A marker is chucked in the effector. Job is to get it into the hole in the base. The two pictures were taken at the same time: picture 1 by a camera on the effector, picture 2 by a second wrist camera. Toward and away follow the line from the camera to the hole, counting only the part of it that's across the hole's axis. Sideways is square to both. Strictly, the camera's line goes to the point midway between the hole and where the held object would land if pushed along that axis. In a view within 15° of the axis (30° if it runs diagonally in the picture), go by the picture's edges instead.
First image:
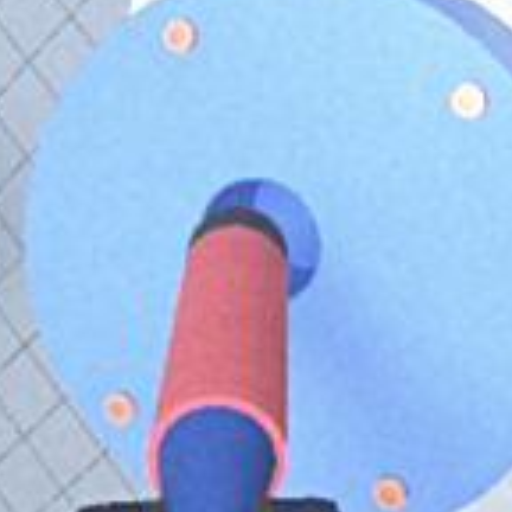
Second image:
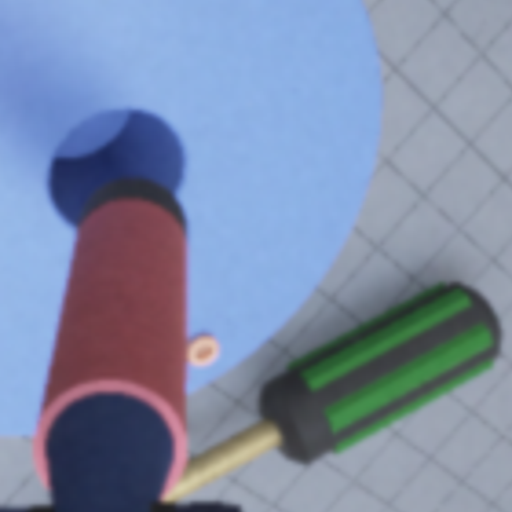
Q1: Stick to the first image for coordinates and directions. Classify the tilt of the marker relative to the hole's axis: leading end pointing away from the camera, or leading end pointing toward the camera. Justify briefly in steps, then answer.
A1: Leading end at (237, 251)
50 mm back along its center line: (221, 405)
If it were straight, that would be at (90, 339)
The difference has a component of 67.1 px toward the camera
At about 7.23 px/mm, that's 67.1 / 7.23 = 9.3 mm
Its rear end leans asin(9.3 / 50) = 11° that way, so its leading end points away from the camera
=> away
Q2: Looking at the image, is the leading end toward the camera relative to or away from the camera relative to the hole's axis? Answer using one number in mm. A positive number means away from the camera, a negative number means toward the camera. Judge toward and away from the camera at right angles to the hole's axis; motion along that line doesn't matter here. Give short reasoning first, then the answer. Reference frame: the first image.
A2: The first image: leading end at (237, 251), hole at (257, 243)
The second image: leading end at (133, 226), hole at (118, 174)
Let g be the gap along the axis, d the offset away from the first image's camera, and s the offset downward in the first image
s ≈ -0.5 mm
In the first image it looks 3.3 mm out along the axis: 0.4 g + 0.91 d = 3.3
In the second image it looks 7.6 mm out along the axis: 0.53 g - 0.09 d - 0.84 s = 7.6
Solving: g = 13.2 mm, d = -2.2 mm
=> -2.2
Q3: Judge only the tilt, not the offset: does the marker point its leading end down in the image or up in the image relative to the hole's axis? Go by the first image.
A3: up
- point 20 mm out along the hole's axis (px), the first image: (212, 270)
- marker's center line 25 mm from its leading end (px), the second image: (125, 298)
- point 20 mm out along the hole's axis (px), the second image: (158, 238)
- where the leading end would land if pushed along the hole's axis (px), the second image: (108, 185)
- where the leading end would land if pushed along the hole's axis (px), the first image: (266, 234)
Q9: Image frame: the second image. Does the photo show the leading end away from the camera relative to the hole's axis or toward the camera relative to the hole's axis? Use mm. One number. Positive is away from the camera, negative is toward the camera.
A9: 0.7
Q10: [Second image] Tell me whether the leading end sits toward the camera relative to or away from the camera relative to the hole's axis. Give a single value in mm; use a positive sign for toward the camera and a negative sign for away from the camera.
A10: -0.7
